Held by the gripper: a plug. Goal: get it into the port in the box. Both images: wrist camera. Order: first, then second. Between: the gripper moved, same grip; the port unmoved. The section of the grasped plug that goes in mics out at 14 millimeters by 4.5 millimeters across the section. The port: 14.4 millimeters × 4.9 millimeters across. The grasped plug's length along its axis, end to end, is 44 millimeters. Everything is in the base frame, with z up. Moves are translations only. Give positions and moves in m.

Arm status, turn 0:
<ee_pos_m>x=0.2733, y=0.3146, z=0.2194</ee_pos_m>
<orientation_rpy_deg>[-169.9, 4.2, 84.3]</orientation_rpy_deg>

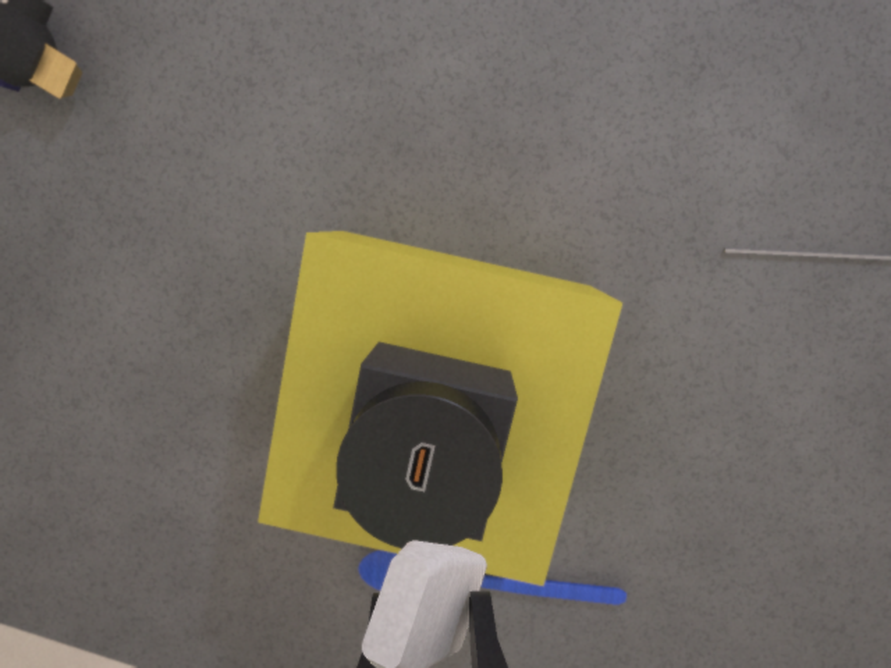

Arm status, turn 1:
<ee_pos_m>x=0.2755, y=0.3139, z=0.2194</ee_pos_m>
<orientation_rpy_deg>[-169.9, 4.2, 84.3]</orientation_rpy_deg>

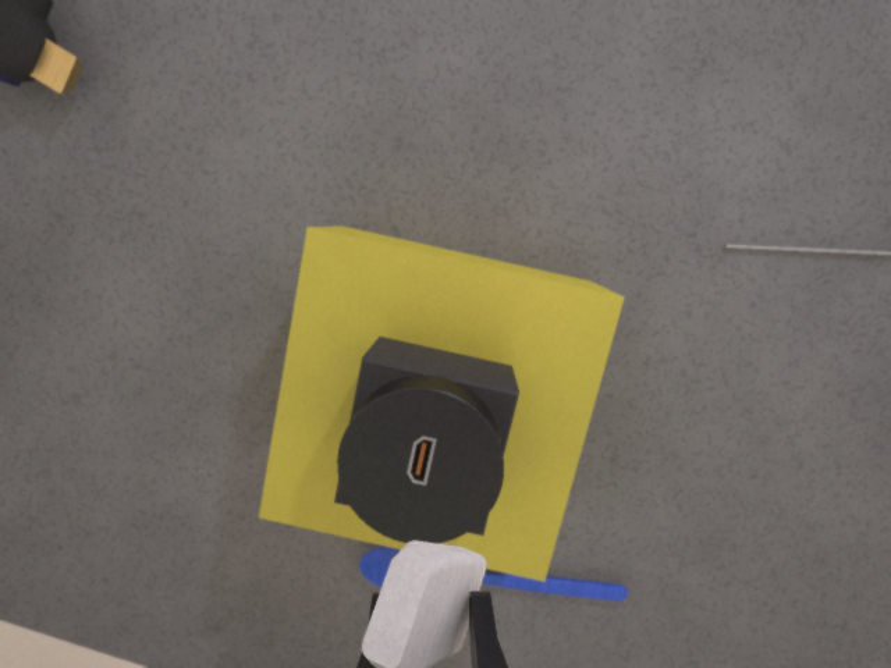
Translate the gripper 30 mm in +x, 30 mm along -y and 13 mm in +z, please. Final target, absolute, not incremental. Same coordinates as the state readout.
x=0.3055, y=0.2839, z=0.2324
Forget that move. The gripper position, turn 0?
x=0.2733, y=0.3146, z=0.2194
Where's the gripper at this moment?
x=0.2755, y=0.3139, z=0.2194
